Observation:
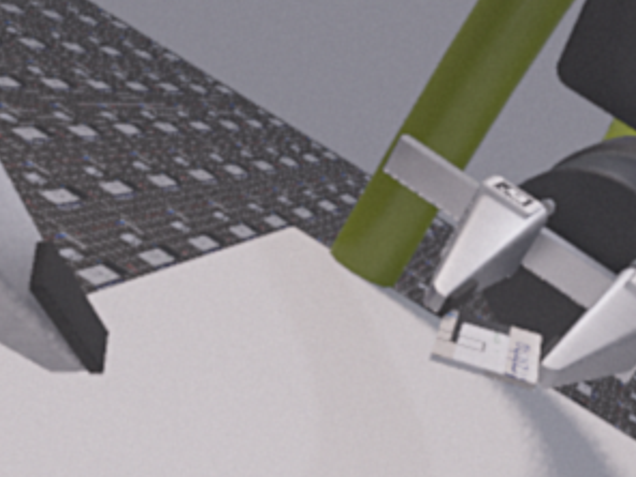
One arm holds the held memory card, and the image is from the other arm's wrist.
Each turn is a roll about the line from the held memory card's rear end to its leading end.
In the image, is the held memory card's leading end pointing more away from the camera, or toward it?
Toward
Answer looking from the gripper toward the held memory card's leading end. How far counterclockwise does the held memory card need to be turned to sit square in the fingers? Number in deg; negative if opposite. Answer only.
15
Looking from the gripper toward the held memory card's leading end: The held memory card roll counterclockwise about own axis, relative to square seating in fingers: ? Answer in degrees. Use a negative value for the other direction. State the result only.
-15
